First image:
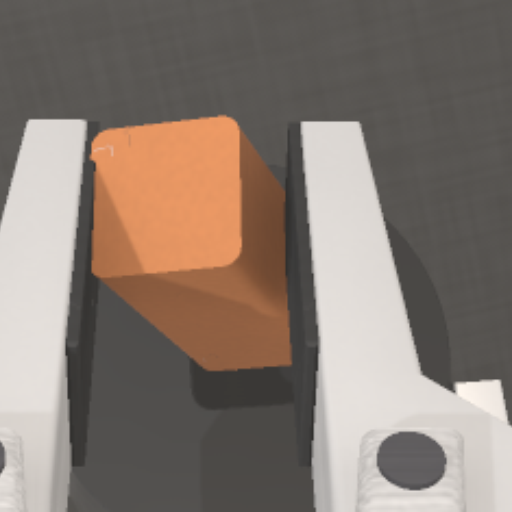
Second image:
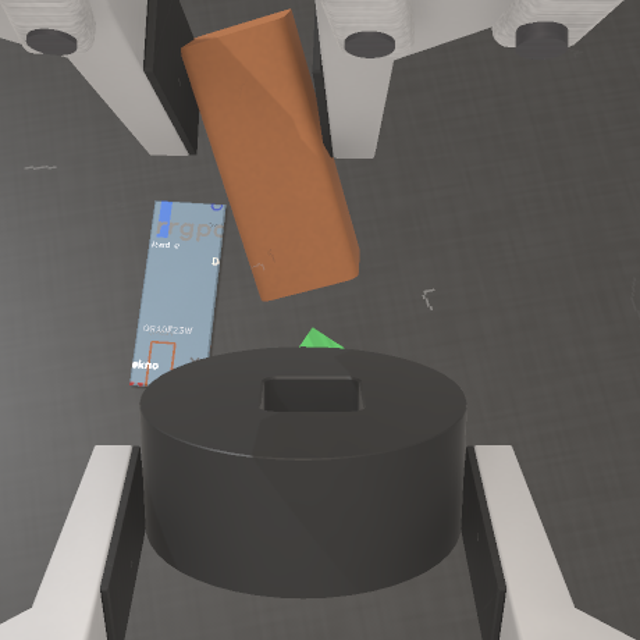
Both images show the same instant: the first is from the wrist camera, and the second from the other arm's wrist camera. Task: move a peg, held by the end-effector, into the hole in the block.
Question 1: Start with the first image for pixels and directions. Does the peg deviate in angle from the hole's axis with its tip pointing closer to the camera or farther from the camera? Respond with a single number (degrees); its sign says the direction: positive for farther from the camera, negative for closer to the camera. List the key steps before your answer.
Tip at [260, 302]
30 mm back along its center line: [173, 205]
If it were straight, that would be at [271, 169]
The difference has a component of 37.9 px closer to the camera
At about 10.76 px/mm, that's 37.9 / 10.76 = 3.5 mm
Its tail end leans asin(3.5 / 30) = 7° that way, so its tip points farther from the camera
Final answer: 7
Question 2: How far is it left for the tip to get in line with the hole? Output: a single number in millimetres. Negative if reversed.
0.3
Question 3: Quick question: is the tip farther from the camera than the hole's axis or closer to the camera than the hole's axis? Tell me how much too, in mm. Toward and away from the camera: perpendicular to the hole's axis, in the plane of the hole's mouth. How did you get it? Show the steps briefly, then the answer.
The first image: tip at [260, 302], hole at [254, 342]
The second image: tip at [311, 274], hole at [311, 393]
Let g be the gap along the axis, d the offset away from the first image's camera, and s the offset to the right in the first image
s ≈ 0.3 mm
In the first image it looks 3.9 mm out along the axis: 0.35 g + 0.94 d = 3.9
In the second image it looks 15.7 mm out along the axis: 0.94 g + 0.33 d - 0.05 s = 15.7
Solving: g = 17.6 mm, d = -2.4 mm
Final answer: closer, 2.4 mm
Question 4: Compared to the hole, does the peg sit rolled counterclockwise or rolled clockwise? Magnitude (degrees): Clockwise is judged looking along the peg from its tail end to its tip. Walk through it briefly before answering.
Across its tip, its midline runs from [197, 307] to [324, 296]
Matched to the hole, that would run from [198, 313] to [324, 291]
So it's rolled about 5° clockwise
Final answer: clockwise, 5 degrees
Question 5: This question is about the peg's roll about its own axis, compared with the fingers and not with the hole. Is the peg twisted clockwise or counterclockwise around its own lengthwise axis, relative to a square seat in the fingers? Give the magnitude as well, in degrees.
counterclockwise, 1 degree
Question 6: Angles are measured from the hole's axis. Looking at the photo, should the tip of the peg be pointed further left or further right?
It should be pointed further left.
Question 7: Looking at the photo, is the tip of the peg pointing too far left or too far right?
It's pointing too far right.
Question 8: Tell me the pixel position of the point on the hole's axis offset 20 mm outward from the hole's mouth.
[259, 271]
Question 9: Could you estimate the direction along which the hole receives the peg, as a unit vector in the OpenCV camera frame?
[-0.01, 0.55, 0.84]
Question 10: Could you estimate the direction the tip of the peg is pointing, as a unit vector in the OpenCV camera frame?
[0.26, 0.45, 0.85]
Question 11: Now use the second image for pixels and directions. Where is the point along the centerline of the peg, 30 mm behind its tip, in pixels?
[243, 49]
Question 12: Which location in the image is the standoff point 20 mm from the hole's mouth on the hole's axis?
[312, 252]
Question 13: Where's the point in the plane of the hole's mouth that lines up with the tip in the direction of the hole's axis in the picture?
[311, 398]
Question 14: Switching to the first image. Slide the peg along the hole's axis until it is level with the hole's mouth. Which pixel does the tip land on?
[255, 362]
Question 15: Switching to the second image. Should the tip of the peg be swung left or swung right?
It should be swung left.
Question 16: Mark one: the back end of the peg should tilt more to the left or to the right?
right
